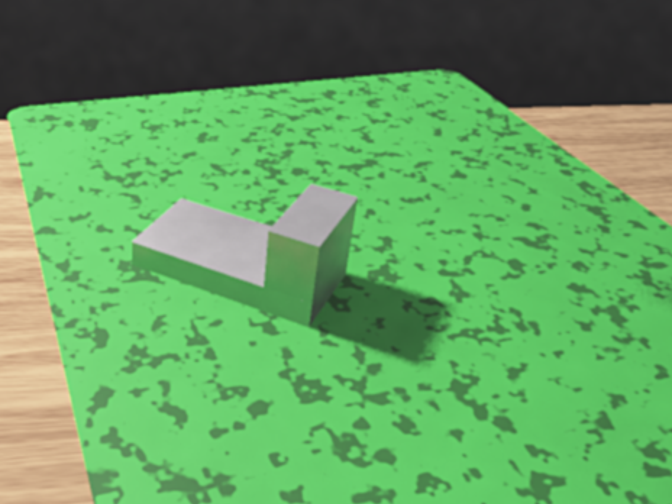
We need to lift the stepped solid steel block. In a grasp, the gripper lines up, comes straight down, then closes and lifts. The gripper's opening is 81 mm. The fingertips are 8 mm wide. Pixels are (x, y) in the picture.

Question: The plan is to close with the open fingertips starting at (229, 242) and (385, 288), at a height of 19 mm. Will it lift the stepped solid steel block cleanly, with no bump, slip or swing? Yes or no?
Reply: Yes
